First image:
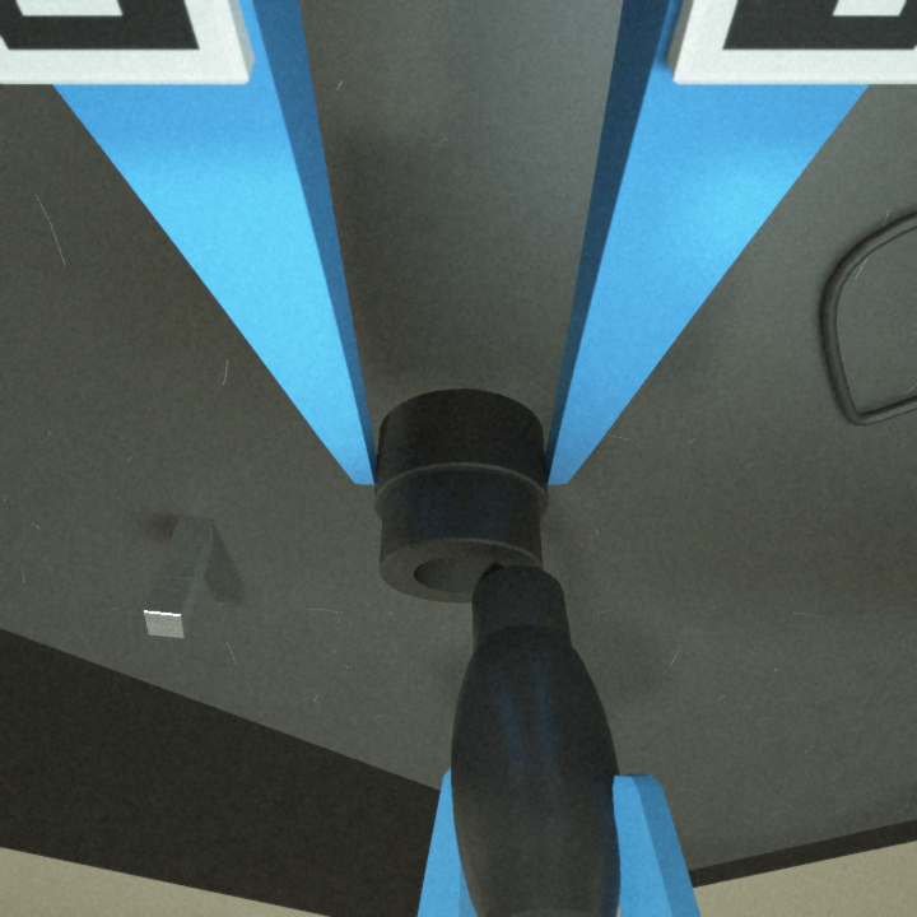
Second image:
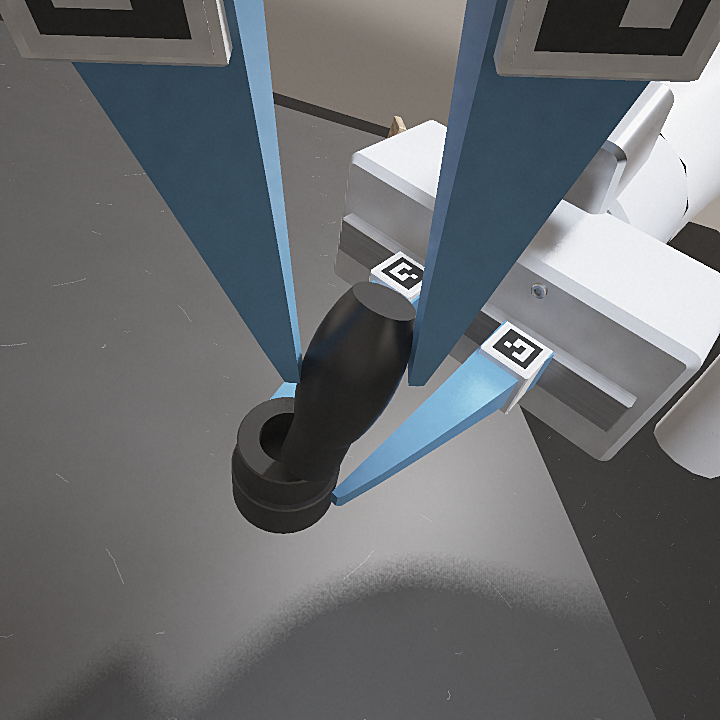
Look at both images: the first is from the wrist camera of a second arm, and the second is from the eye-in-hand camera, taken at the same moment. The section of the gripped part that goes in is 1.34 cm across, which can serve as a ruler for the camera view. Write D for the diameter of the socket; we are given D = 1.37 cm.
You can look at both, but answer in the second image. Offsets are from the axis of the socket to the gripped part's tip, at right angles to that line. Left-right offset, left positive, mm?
-5.1 mm

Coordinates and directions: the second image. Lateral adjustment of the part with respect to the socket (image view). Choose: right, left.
Left
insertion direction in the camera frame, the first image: [0.00, -0.85, 0.52]
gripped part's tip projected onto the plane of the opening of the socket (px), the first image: (516, 580)
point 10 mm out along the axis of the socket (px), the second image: (291, 412)
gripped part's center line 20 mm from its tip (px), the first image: (529, 721)
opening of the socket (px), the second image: (289, 437)

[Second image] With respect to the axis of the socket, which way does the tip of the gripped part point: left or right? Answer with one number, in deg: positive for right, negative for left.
-13

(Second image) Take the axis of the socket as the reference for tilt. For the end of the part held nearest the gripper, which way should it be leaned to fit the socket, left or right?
left

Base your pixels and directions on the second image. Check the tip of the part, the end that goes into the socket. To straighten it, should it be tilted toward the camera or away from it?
Away from it

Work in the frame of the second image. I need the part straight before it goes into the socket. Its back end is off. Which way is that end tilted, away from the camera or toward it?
Away from the camera.
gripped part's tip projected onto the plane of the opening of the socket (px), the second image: (308, 465)
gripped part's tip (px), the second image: (308, 460)
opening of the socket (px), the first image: (461, 575)
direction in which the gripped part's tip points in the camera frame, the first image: [-0.01, -0.62, 0.78]

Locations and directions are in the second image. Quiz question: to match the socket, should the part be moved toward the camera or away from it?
Away from it

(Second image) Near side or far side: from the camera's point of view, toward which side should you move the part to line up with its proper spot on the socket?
Far side
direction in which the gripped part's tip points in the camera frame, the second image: [-0.37, 0.77, 0.51]
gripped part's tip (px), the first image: (517, 595)
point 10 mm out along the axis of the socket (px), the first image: (461, 643)
